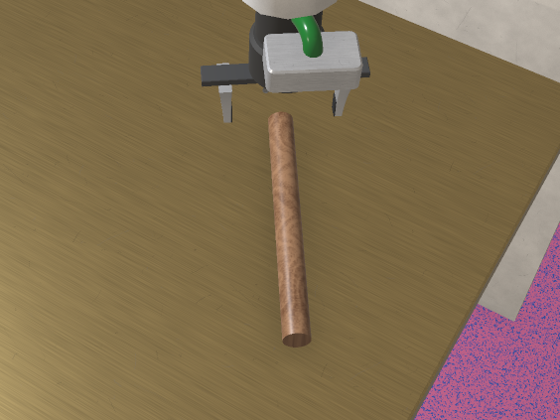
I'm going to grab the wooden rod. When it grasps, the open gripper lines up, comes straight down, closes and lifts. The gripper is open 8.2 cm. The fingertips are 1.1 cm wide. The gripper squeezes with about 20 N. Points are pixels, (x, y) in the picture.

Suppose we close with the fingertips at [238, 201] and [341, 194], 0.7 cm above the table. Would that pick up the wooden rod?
Yes.
